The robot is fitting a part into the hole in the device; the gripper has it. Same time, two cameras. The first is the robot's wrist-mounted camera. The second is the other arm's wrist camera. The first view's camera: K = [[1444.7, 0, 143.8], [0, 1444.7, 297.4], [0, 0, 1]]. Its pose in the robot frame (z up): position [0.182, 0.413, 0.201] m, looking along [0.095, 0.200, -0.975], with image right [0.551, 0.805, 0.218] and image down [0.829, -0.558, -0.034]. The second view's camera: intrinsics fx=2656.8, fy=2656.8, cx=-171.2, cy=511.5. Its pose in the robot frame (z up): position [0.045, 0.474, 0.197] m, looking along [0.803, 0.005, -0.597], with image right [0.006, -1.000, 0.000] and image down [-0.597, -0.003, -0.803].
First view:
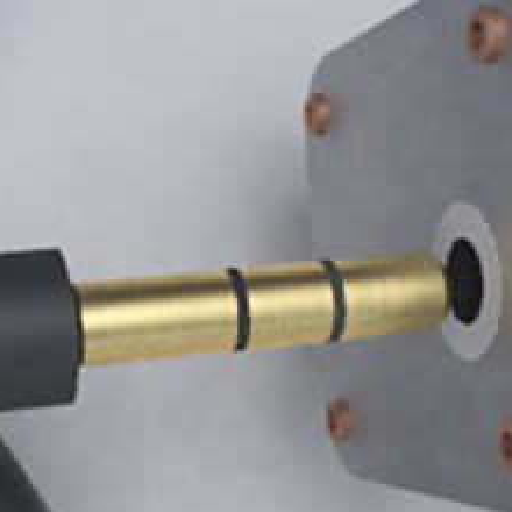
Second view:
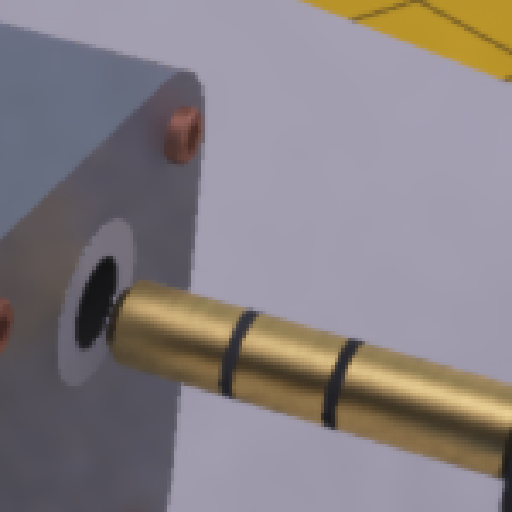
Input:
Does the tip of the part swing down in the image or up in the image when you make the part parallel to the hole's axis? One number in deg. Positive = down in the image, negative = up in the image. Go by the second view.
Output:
0

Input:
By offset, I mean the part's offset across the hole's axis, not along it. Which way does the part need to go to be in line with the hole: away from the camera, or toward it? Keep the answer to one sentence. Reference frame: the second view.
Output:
It needs to go toward the camera.

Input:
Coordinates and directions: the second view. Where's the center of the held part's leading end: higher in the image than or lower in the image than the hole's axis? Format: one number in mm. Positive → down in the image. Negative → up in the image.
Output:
1

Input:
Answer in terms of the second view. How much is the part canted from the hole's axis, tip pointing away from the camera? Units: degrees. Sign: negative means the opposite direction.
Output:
-1

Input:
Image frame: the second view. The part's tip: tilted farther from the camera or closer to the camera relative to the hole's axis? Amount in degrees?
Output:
1 deg closer

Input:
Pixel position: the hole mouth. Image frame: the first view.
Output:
[464, 281]

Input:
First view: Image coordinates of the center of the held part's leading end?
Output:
[439, 290]

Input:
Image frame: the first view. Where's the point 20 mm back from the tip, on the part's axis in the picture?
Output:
[193, 313]

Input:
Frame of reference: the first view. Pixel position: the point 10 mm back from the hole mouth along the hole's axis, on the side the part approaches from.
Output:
[343, 289]

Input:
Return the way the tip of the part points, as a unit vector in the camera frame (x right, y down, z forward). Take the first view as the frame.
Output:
[0.97, -0.09, 0.21]

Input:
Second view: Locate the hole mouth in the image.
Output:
[96, 302]

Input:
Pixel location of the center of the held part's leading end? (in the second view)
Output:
[119, 318]

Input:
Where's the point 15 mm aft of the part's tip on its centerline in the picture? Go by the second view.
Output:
[318, 377]

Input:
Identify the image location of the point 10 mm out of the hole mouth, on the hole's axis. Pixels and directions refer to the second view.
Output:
[225, 341]

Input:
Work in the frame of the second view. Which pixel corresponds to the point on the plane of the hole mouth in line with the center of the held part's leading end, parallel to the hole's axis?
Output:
[98, 312]

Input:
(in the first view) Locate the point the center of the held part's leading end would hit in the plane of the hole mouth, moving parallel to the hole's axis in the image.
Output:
[459, 288]
